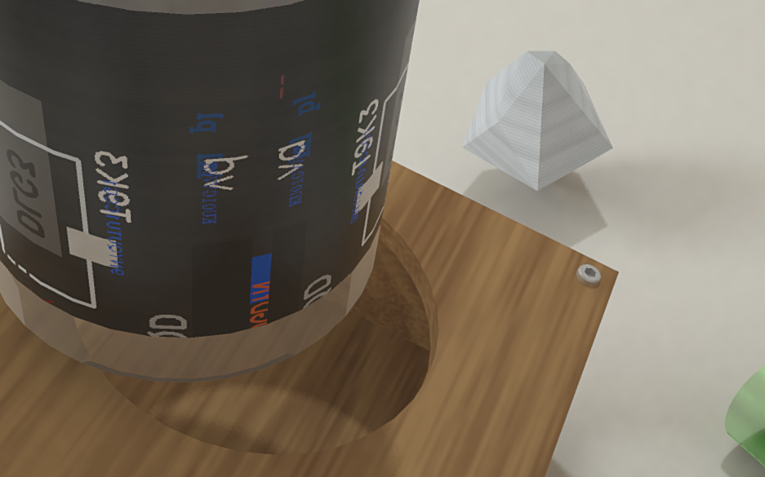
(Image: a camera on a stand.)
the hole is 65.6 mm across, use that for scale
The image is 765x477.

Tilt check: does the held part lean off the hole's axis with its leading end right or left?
right

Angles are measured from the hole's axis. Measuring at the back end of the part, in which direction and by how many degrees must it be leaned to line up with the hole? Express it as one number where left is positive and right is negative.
-8°

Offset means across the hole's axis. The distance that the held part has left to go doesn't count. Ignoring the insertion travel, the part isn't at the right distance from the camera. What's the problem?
It's too close to the camera.

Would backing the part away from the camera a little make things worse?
No

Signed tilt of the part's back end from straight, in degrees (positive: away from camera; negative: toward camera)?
-2°

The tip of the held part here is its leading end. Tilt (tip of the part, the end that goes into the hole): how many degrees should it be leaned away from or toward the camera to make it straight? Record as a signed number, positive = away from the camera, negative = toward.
-2°

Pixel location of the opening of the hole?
(261, 293)

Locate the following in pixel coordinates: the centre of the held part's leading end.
(187, 230)

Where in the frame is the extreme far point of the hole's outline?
(289, 169)

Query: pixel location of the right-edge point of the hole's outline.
(438, 337)

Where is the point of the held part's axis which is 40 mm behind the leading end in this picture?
(184, 43)

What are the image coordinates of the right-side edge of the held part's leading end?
(362, 258)

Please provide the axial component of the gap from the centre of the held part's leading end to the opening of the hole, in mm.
13 mm

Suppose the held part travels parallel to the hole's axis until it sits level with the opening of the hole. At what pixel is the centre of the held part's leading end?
(176, 279)

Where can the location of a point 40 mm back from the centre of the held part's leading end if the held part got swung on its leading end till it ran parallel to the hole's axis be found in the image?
(227, 44)

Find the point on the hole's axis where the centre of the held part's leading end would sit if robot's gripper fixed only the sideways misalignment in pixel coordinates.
(275, 245)
